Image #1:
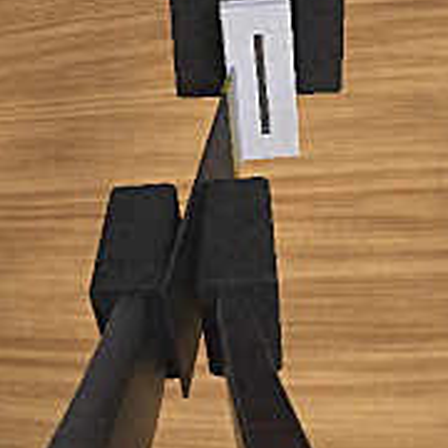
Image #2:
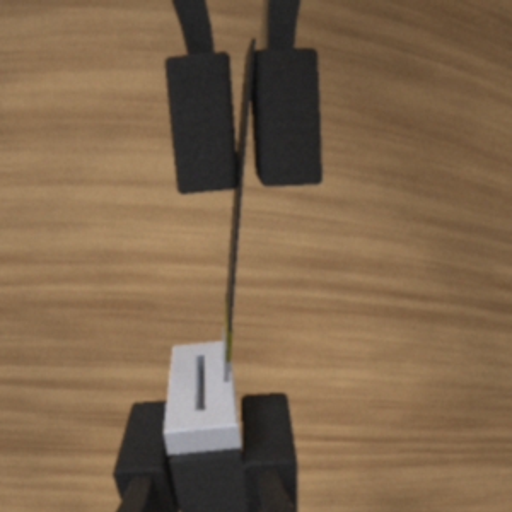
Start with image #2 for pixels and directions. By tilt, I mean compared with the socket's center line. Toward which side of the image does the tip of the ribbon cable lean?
Left
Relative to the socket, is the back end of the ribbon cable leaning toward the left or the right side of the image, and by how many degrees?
Toward the right side, 8 degrees
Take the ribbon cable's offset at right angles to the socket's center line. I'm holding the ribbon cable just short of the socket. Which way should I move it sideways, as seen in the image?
Left.
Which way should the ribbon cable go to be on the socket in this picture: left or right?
left
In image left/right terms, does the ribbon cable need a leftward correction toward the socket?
Yes
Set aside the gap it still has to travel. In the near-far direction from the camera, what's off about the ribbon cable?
It's too far from the camera.
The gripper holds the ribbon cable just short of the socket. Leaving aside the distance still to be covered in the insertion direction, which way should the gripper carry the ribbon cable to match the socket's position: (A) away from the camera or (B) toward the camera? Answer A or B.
B
